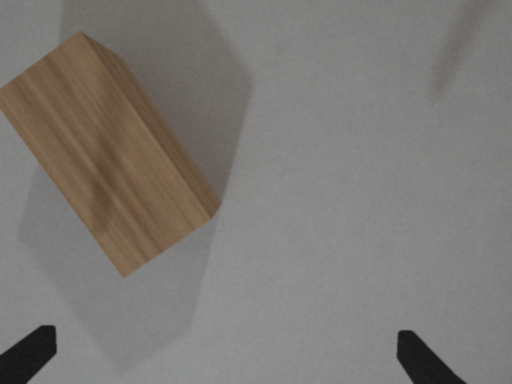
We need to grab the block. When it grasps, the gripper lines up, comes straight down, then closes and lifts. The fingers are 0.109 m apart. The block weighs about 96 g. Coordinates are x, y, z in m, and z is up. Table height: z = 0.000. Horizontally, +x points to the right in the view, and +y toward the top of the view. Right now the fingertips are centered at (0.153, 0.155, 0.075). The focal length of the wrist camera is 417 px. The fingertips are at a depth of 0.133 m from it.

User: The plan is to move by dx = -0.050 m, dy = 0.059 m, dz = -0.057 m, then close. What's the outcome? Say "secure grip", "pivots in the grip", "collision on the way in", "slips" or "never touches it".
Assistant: secure grip

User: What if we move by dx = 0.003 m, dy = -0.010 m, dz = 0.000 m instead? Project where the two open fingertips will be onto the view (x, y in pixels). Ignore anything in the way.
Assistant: (67, 369) and (405, 375)

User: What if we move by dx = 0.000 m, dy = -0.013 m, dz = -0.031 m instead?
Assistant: (96, 335) and (370, 339)

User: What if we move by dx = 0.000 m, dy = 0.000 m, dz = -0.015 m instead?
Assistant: (76, 320) and (383, 325)

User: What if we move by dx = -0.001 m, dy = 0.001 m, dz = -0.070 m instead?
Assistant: (124, 270) and (348, 273)
